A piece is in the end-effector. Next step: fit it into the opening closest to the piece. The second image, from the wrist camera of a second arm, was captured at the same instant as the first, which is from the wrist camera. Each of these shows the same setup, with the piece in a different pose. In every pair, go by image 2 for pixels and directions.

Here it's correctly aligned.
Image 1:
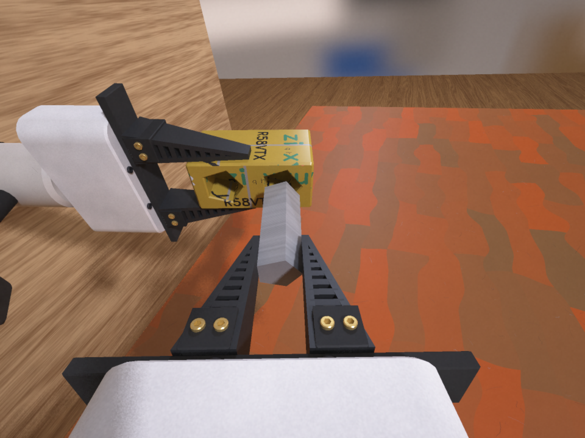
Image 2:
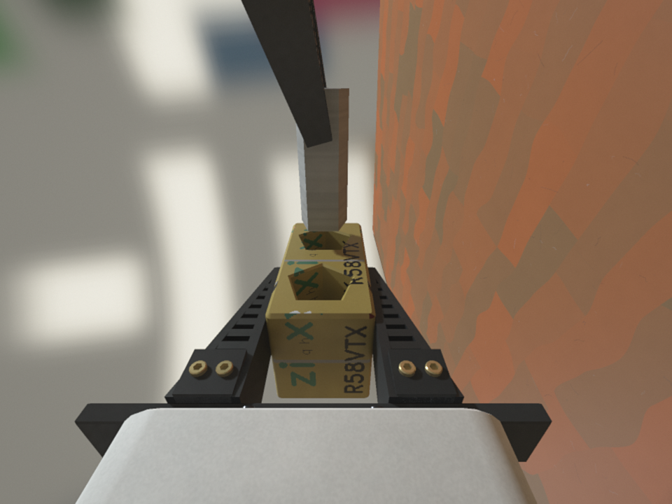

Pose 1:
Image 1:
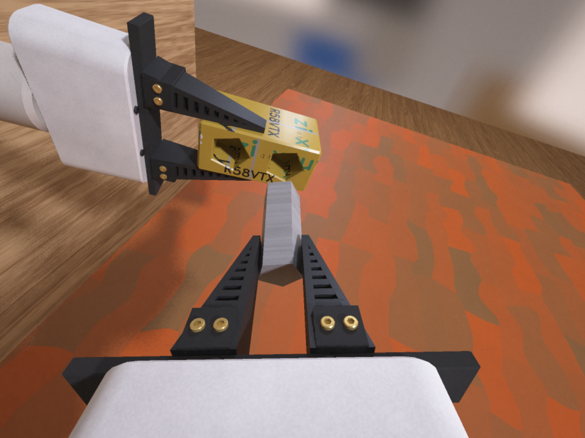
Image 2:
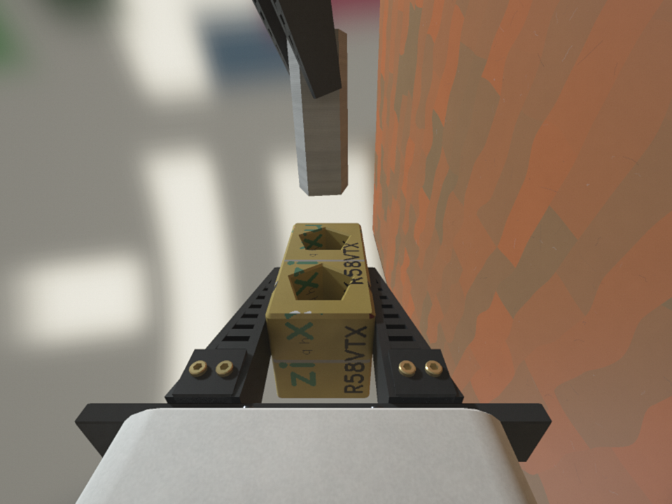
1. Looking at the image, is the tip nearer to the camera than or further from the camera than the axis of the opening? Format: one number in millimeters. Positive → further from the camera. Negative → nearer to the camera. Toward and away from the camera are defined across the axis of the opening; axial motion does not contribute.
-2
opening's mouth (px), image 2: (324, 238)
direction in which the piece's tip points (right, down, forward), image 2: [0.02, 0.87, 0.49]

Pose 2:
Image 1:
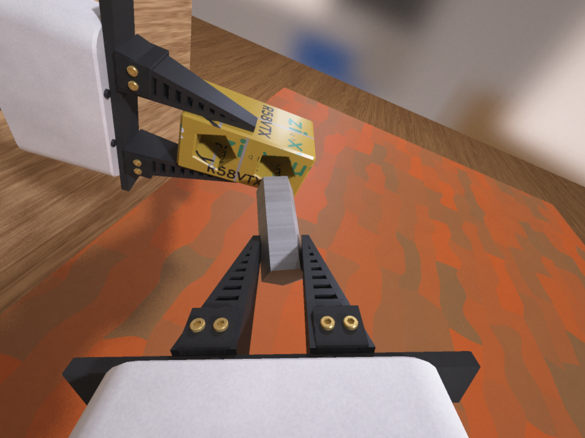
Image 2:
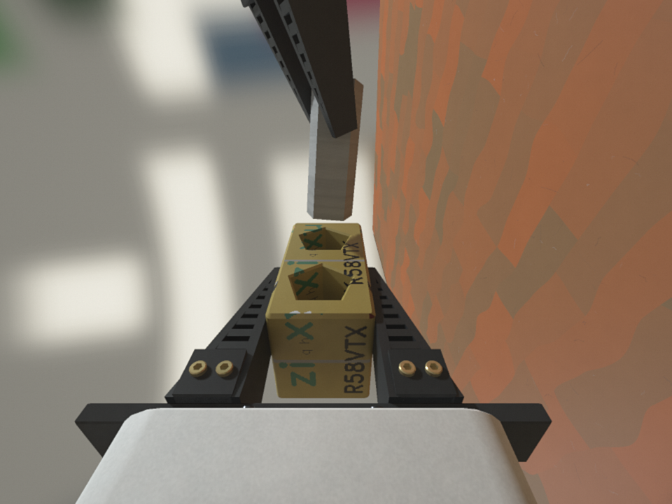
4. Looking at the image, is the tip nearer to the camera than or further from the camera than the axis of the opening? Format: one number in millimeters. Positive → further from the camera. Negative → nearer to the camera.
2
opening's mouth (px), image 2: (324, 238)
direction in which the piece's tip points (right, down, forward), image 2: [-0.07, 0.94, 0.33]

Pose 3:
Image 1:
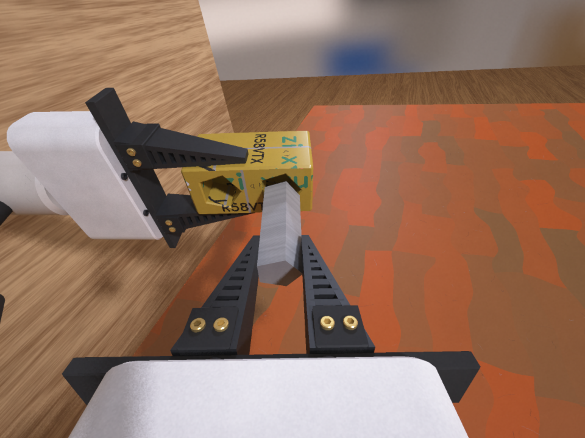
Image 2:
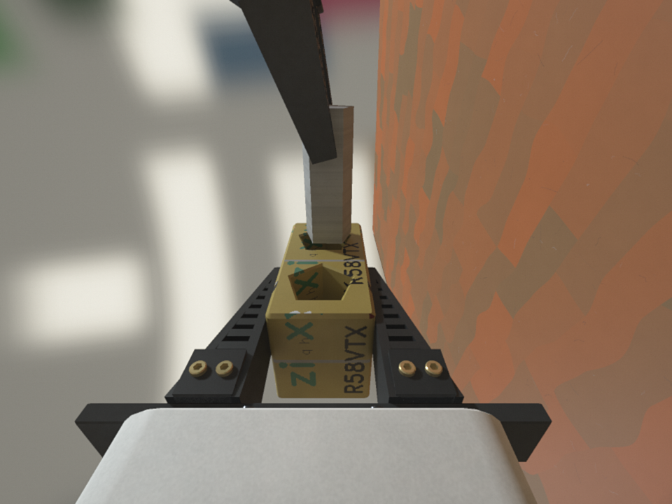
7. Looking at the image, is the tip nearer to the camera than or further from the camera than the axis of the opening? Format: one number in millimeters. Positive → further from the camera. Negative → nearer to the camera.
0
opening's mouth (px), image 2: (324, 238)
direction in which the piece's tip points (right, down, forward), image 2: [0.00, 0.88, 0.48]
